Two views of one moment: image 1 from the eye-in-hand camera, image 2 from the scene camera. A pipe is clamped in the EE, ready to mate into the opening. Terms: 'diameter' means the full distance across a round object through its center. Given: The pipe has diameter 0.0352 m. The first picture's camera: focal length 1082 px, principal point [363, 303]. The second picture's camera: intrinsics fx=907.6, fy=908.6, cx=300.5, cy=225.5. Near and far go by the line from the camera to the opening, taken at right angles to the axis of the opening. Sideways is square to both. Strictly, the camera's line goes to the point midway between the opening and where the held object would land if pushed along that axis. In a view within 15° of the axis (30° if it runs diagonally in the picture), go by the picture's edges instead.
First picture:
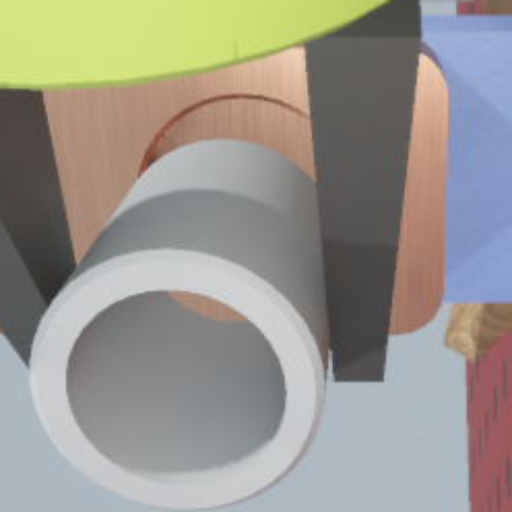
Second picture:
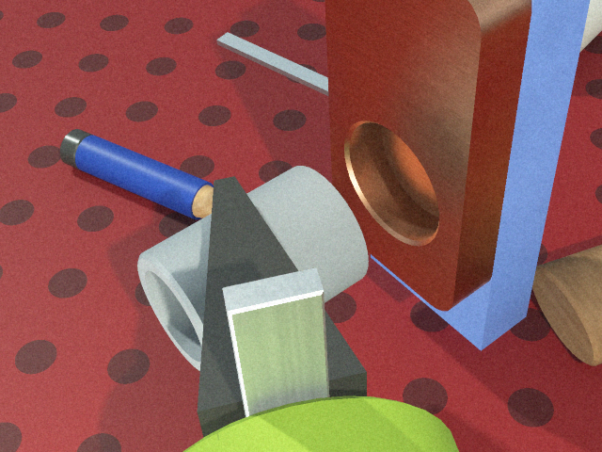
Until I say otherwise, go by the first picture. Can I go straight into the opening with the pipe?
Yes. It's lined up and straight, so push it straight in.
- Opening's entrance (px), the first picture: [246, 203]
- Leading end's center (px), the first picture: [229, 246]
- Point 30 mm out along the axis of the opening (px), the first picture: [223, 261]
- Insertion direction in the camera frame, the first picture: [0.02, -0.39, 0.92]
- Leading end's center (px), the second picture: [325, 224]
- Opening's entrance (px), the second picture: [389, 184]
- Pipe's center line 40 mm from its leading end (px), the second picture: [202, 298]
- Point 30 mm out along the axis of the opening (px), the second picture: [306, 236]
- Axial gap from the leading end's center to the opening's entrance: 23.2 mm
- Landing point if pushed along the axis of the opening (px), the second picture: [389, 184]
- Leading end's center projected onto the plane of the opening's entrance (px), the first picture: [245, 203]
